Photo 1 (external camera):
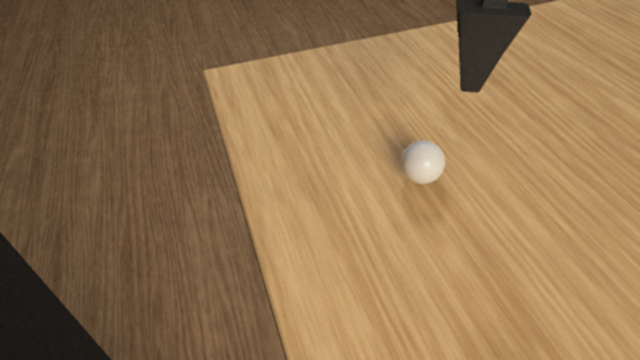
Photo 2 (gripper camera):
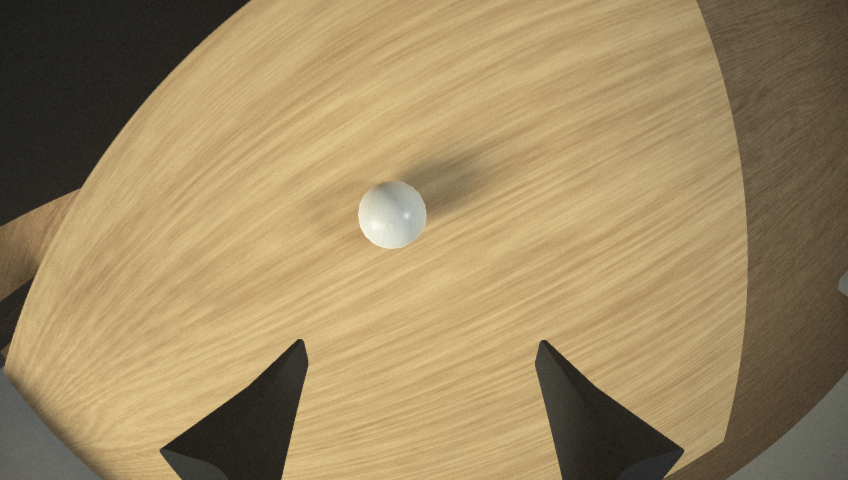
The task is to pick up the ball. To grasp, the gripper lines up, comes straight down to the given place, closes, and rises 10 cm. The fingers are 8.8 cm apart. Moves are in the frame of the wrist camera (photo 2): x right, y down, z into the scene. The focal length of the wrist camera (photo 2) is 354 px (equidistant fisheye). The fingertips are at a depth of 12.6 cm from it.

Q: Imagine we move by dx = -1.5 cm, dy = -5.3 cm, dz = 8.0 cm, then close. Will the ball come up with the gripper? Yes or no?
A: Yes
